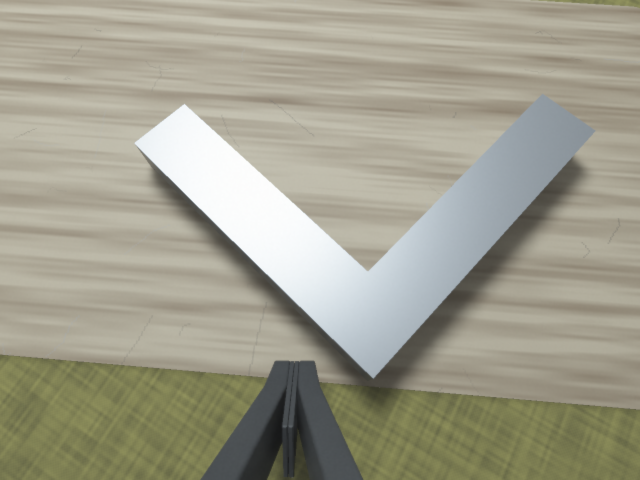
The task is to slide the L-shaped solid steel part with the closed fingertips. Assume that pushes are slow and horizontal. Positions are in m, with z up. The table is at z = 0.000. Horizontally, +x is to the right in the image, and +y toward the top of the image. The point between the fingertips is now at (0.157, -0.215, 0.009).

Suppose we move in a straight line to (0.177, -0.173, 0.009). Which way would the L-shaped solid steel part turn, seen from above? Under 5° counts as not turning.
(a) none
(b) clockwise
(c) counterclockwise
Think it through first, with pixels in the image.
The push goes from (295, 382) to (341, 280).
In the image, it goes mostly up.
The center of mass is at (367, 222).
The push's line passes through the center of mass.
Pushing up, through the center of mass, slides it with almost no turn.
Answer: a
